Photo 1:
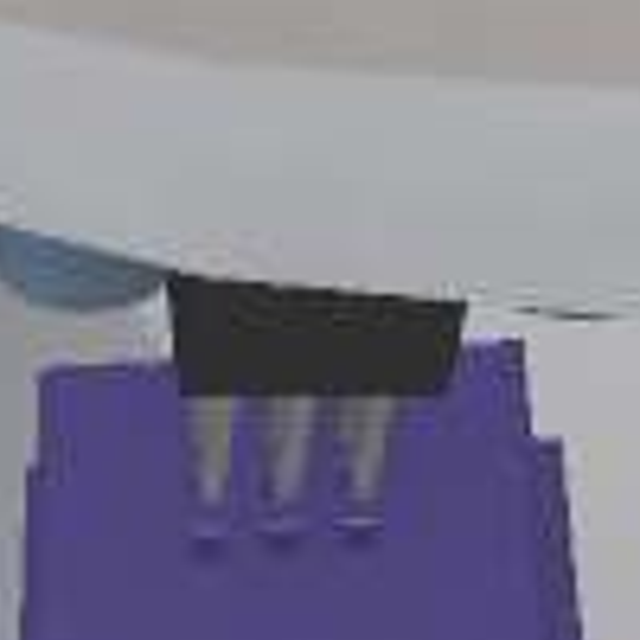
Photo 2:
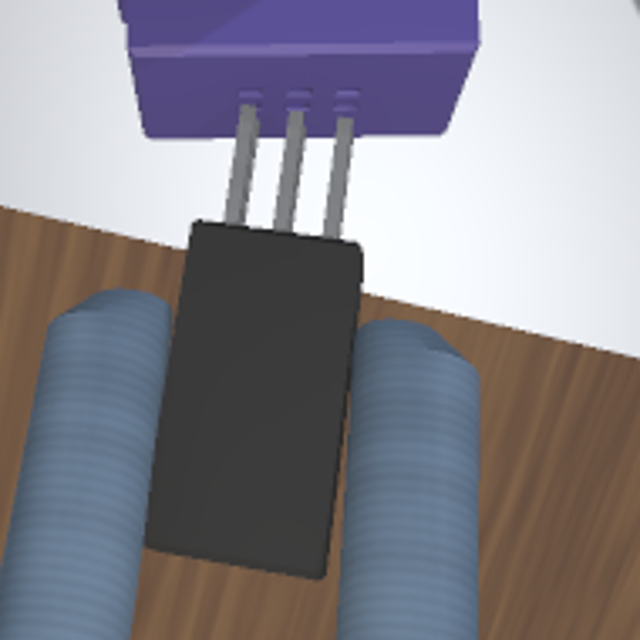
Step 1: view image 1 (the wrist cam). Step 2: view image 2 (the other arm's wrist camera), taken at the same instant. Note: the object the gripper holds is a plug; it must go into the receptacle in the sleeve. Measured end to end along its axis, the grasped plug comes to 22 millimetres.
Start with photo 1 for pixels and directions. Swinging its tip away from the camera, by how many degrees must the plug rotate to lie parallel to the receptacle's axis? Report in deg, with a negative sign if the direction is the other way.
1

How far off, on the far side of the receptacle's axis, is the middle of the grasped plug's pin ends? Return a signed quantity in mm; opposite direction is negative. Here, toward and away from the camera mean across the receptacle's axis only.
1

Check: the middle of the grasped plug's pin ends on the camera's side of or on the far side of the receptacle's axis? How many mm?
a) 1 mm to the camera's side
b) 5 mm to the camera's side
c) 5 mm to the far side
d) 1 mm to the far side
d

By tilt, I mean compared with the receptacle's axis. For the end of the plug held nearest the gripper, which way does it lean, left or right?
right
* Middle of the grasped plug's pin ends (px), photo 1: (281, 463)
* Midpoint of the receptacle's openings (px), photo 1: (283, 509)
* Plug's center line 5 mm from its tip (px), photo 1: (297, 364)
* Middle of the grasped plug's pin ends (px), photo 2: (298, 120)
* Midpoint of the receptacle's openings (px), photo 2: (298, 99)
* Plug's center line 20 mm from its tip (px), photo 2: (241, 514)
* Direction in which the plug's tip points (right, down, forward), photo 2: [0.17, -0.91, 0.37]
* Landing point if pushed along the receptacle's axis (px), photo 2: (298, 108)
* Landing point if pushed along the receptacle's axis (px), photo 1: (282, 475)
